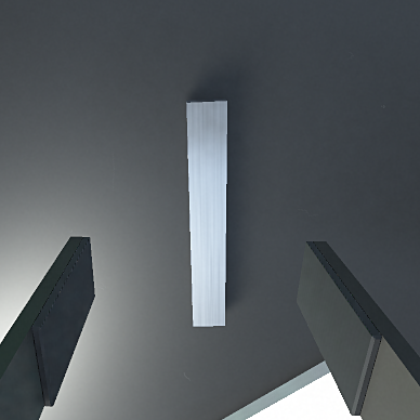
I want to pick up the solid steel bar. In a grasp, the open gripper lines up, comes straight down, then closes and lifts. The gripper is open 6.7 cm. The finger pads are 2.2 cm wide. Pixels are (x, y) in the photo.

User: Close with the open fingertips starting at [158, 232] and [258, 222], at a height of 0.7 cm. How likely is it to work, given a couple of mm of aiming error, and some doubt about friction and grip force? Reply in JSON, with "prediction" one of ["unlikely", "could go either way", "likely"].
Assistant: {"prediction": "likely"}
